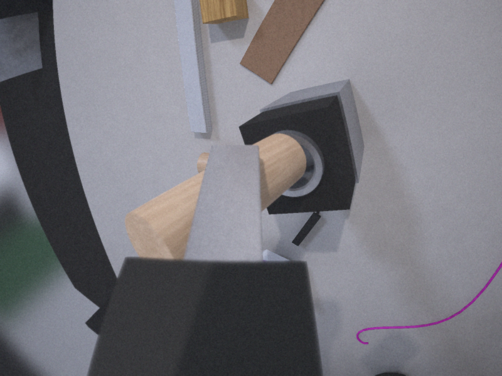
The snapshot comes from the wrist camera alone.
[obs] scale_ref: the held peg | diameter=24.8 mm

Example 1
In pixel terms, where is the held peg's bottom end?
(282, 158)
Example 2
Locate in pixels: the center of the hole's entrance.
(288, 166)
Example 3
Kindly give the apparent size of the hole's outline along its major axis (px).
52
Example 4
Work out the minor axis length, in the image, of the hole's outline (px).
45
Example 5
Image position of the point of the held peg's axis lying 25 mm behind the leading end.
(252, 179)
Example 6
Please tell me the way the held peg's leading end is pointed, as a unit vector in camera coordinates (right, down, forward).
[0.57, -0.42, 0.70]
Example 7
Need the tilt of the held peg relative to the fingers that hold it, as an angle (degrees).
35
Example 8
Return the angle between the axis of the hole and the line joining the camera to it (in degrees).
30
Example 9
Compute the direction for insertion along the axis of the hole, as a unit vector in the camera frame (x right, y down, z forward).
[0.41, -0.48, 0.78]
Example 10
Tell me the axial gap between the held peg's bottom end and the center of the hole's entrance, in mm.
8.8
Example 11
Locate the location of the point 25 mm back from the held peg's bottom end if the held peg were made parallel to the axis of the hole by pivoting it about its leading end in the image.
(262, 183)
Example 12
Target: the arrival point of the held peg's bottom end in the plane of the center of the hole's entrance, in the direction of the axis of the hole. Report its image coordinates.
(288, 152)
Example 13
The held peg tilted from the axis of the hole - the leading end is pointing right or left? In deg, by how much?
11° right
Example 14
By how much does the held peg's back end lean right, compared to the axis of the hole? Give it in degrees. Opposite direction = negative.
-11
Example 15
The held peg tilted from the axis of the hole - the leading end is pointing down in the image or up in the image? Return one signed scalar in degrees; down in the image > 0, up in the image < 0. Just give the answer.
1
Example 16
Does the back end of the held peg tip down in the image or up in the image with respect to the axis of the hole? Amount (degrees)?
1° up
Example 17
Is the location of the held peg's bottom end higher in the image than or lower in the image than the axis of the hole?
Higher
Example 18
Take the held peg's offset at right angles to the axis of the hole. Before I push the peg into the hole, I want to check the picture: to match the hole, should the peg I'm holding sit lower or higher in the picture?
lower
